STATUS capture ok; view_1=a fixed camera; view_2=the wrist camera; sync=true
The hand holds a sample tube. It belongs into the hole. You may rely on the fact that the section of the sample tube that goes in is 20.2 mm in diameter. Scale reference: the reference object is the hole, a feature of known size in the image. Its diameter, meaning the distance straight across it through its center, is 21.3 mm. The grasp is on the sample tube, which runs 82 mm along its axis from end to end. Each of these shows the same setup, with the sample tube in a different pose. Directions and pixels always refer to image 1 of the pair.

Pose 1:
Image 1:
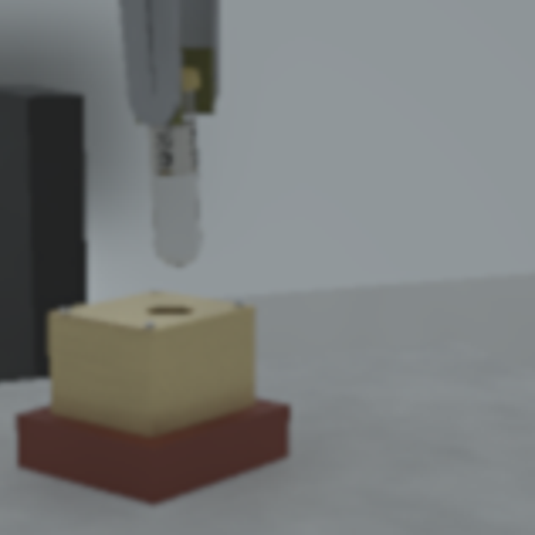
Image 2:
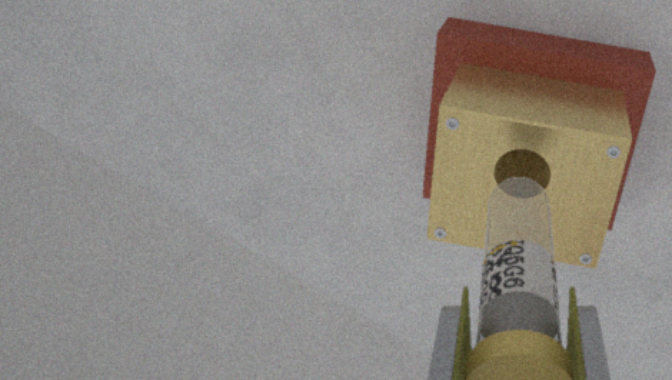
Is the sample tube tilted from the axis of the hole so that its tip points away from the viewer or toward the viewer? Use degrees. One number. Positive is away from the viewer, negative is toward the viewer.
4
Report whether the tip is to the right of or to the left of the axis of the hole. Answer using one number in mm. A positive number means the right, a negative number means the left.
3.9
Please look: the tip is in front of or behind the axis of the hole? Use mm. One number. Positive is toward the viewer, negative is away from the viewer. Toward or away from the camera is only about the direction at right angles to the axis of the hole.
3.1
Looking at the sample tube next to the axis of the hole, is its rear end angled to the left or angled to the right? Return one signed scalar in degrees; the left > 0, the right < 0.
3
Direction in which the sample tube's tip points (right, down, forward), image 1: [0.06, 0.94, 0.34]

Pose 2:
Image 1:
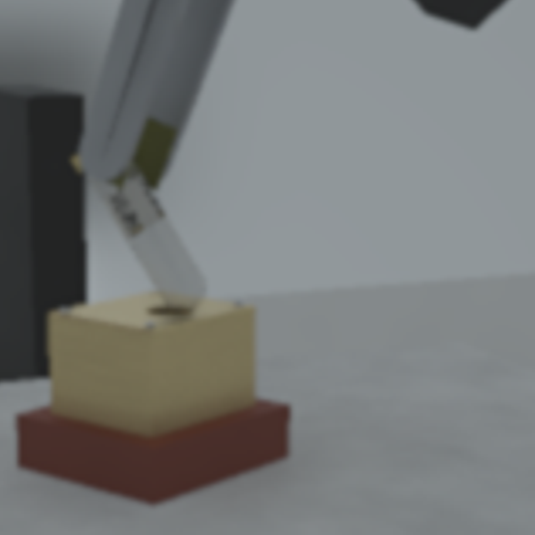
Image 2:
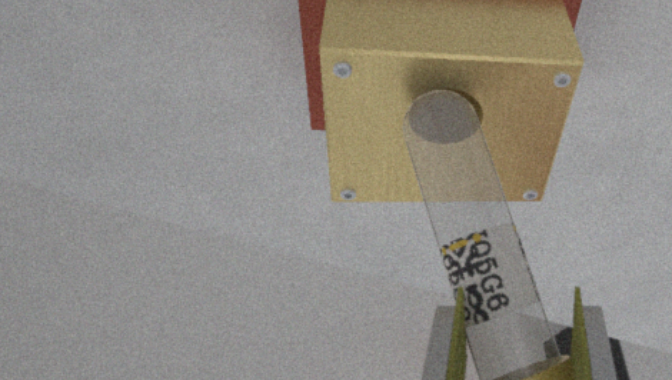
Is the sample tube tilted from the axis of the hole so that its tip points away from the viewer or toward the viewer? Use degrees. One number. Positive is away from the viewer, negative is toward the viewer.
-5
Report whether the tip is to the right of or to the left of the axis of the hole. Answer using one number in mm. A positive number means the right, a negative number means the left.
10.8
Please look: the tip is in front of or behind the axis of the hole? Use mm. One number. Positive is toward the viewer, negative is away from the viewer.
2.6
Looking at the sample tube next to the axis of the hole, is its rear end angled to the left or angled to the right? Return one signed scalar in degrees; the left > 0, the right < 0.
31
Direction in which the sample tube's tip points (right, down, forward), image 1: [0.52, 0.84, 0.15]

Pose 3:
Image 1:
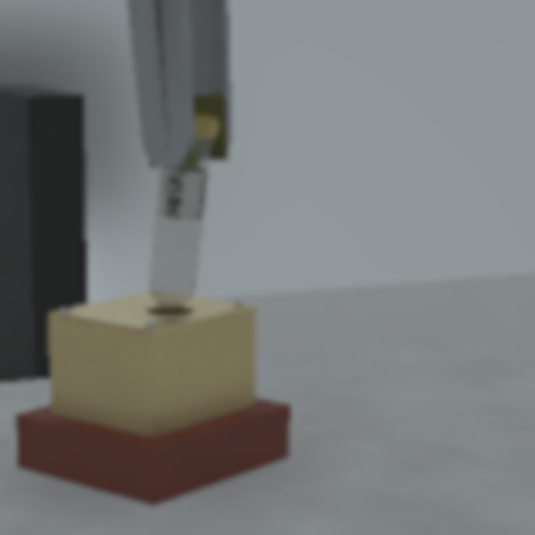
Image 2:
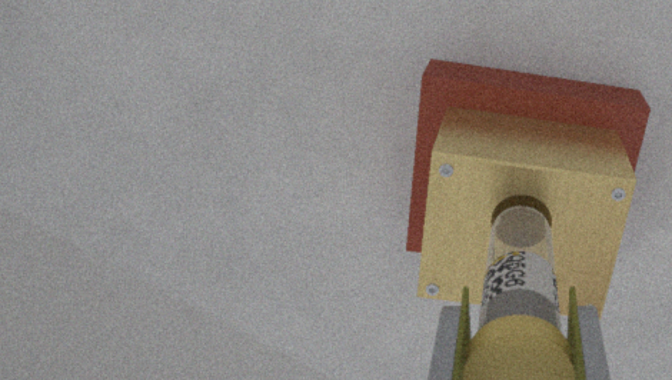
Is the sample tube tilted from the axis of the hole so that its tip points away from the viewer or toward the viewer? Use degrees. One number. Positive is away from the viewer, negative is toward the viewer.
3
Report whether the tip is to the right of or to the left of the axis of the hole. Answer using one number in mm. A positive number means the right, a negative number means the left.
0.1
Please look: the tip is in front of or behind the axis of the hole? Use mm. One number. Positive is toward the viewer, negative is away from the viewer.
0.0
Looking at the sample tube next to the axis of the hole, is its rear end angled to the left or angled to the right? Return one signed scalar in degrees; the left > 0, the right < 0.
-6
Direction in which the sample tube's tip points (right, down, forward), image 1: [-0.09, 0.94, 0.33]

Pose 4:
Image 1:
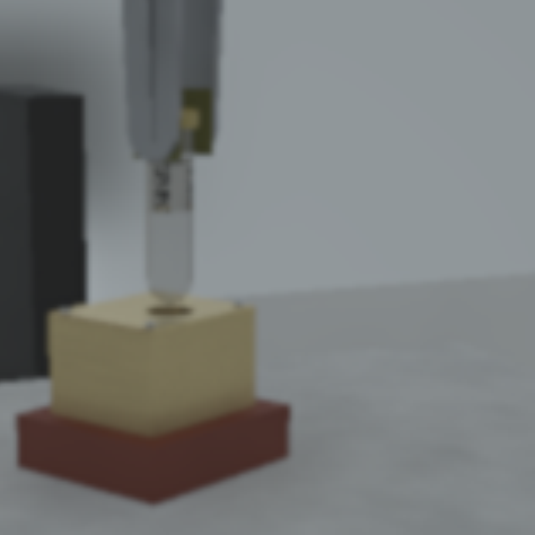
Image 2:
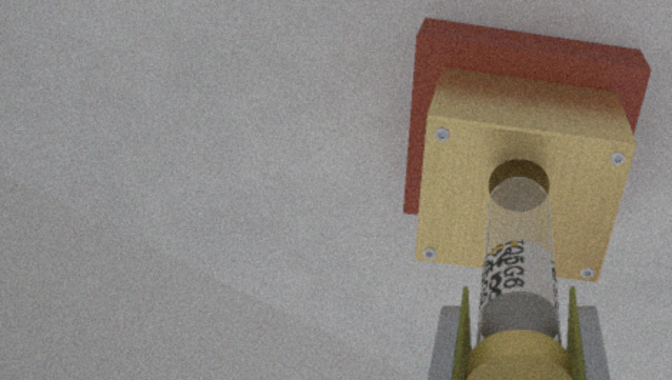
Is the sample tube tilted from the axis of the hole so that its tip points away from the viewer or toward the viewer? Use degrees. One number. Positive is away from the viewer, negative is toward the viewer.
0
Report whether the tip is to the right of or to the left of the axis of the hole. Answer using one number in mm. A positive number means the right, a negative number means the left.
0.0
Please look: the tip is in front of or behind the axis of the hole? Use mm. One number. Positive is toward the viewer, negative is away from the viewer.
0.0
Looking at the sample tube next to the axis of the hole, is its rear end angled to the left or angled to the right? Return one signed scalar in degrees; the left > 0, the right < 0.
0
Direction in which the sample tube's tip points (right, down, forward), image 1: [0.01, 0.96, 0.27]

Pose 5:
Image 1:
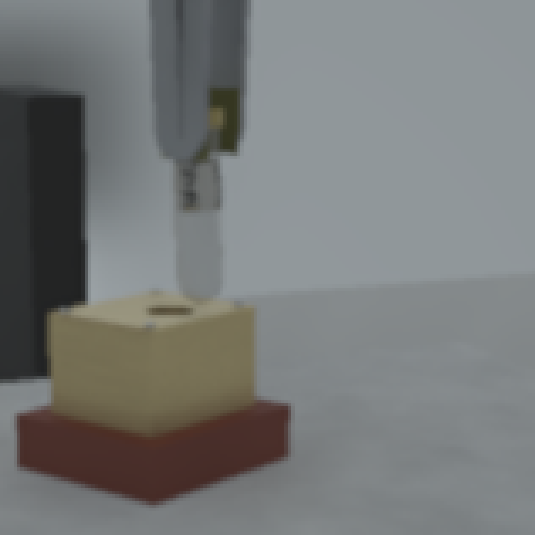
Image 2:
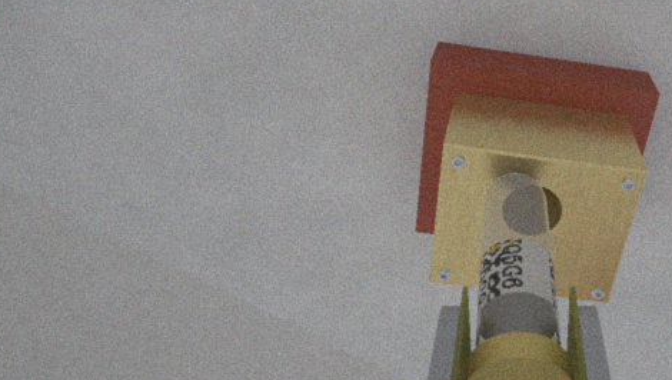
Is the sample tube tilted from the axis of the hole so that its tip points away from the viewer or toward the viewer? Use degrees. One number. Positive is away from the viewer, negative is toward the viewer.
0
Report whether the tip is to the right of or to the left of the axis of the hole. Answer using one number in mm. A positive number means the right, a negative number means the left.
13.4
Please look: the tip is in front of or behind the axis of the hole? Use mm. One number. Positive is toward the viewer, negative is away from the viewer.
1.4
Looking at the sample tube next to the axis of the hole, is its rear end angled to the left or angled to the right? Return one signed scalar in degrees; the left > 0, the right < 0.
2
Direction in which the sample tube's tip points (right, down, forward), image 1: [0.04, 0.96, 0.27]
